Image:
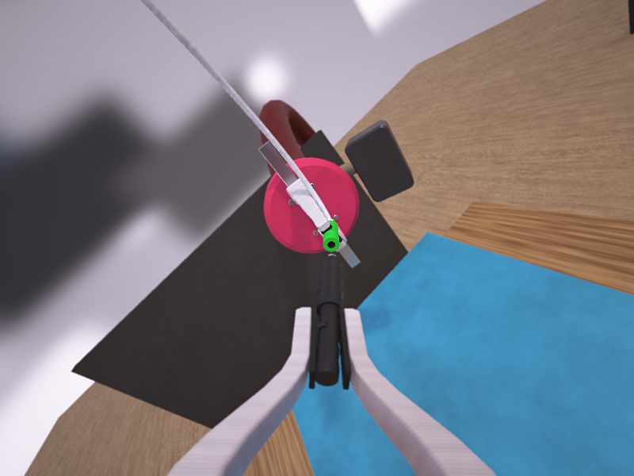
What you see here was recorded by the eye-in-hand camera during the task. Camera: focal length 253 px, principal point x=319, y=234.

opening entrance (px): x=331, y=244
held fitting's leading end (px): x=331, y=257
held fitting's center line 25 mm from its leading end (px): x=330, y=294
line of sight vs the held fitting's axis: 33°
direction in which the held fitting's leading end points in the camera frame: [0.07, -0.46, 0.89]
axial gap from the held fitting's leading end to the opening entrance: 28 mm
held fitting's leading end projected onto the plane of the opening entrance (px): x=331, y=229
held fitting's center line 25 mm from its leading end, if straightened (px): x=332, y=294
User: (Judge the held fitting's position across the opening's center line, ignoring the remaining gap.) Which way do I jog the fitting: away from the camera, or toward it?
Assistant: away
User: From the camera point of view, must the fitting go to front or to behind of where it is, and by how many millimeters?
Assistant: To behind, 10 mm
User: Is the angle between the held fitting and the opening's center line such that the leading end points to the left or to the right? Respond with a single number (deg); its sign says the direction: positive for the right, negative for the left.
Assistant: 2
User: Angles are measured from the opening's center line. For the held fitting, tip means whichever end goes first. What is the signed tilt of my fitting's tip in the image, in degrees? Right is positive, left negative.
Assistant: 2°
